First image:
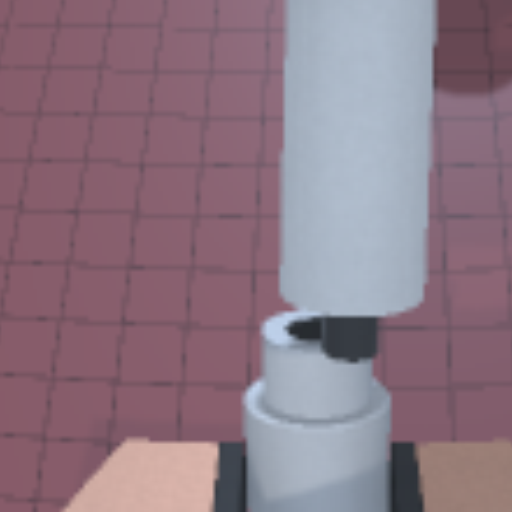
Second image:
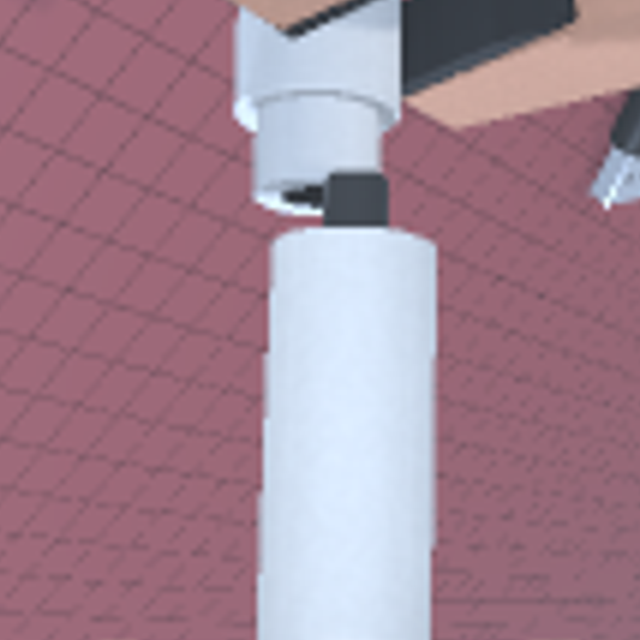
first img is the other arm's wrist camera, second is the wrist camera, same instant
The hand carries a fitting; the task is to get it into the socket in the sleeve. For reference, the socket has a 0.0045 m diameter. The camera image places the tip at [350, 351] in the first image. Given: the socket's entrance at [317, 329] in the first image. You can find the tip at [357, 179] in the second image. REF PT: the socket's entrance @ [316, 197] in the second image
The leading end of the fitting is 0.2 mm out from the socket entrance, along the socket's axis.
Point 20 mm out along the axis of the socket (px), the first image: [317, 77]
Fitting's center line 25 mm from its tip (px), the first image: [360, 14]
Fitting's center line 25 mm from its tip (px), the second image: [345, 568]
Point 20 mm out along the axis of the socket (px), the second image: [316, 492]
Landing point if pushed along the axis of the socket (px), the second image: [357, 175]
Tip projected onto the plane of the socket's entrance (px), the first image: [350, 354]
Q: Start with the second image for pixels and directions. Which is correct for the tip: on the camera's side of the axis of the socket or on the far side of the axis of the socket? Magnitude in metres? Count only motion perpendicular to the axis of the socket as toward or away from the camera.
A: Camera's side, 0.0047 m
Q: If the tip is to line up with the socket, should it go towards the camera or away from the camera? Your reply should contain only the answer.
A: Away
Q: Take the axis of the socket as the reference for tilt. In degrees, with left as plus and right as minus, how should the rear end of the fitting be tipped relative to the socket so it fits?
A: -2.1°
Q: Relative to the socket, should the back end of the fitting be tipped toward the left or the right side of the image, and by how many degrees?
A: Toward the right side, 2.1 degrees
